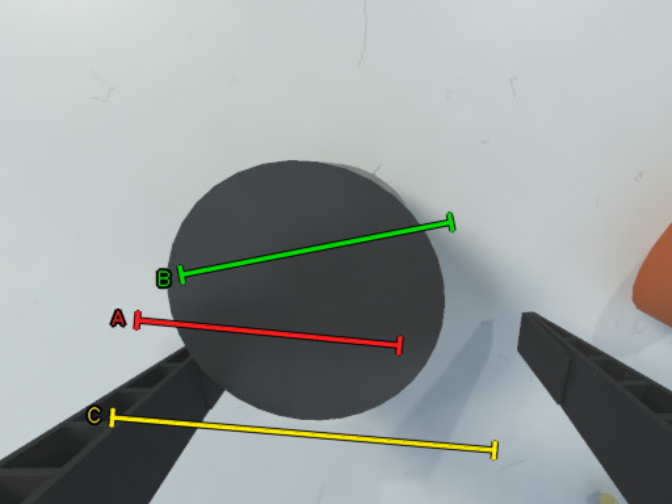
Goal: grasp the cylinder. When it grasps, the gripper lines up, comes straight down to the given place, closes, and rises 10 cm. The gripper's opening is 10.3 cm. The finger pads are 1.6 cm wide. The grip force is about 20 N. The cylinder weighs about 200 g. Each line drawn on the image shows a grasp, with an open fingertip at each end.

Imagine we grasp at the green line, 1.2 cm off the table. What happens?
It's held firmly, and lifts cleanly.
